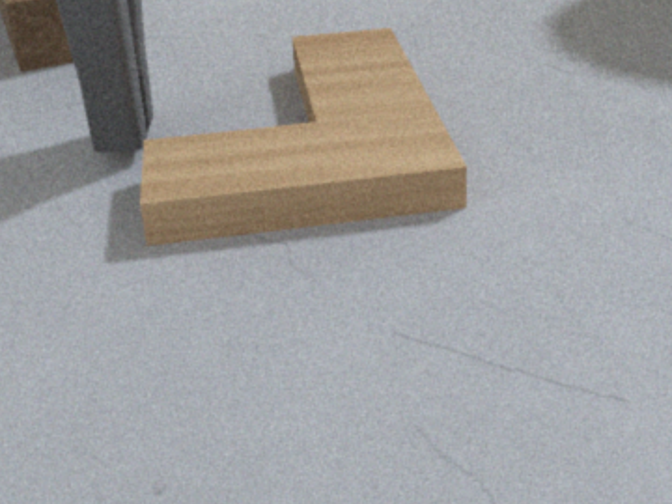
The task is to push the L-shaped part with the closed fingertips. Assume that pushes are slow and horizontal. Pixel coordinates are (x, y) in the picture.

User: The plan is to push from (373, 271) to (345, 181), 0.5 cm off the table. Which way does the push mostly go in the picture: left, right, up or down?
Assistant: up

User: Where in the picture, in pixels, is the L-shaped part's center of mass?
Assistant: (329, 131)

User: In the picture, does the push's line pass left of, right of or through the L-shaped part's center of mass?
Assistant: Through it

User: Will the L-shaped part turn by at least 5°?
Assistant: No
